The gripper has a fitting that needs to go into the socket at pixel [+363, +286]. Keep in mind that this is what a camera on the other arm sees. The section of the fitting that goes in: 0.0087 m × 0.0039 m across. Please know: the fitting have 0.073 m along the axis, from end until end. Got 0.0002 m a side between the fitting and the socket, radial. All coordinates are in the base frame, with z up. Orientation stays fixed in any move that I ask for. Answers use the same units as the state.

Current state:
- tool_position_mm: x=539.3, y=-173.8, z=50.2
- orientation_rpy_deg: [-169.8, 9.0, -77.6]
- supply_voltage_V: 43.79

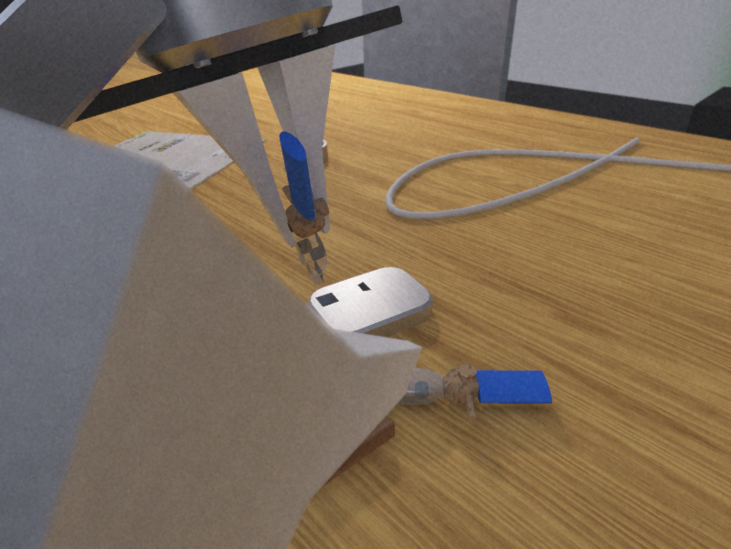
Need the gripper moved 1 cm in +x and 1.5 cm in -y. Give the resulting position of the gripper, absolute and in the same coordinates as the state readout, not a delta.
x=549.3, y=-188.8, z=50.2

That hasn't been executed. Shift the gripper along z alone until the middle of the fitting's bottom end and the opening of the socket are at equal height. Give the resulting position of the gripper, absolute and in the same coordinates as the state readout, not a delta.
x=539.3, y=-173.8, z=26.7
